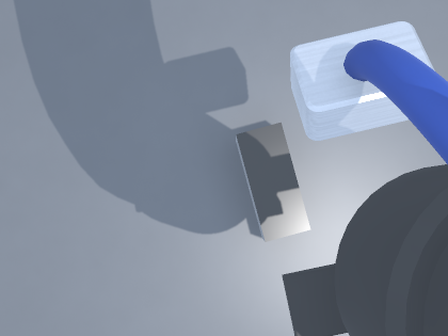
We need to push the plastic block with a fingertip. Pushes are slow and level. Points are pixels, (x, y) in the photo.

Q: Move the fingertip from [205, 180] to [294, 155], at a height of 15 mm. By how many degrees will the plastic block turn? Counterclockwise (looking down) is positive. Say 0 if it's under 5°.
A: -54
